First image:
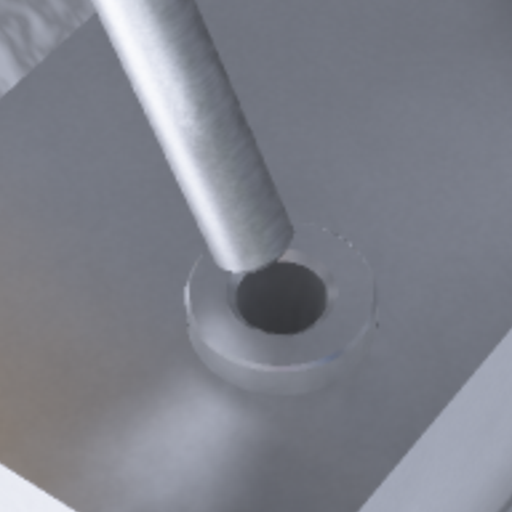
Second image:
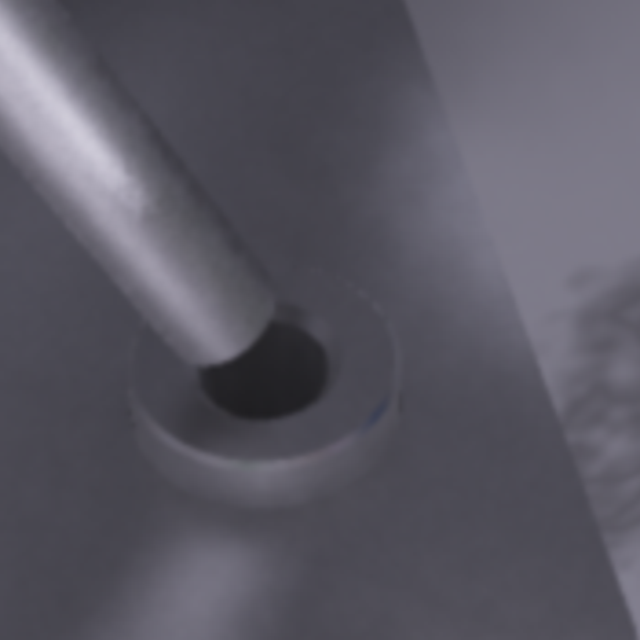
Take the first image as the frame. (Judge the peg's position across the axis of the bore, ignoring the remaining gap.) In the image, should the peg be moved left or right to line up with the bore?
Right
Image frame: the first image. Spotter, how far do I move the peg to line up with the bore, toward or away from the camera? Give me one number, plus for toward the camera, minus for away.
+0.8 mm
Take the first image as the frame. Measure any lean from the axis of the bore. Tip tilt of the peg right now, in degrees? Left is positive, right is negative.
-19°
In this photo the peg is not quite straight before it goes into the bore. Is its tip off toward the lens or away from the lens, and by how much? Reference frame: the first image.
Toward the lens, 17°
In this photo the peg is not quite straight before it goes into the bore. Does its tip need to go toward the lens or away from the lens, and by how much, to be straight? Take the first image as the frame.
Away from the lens, 17°
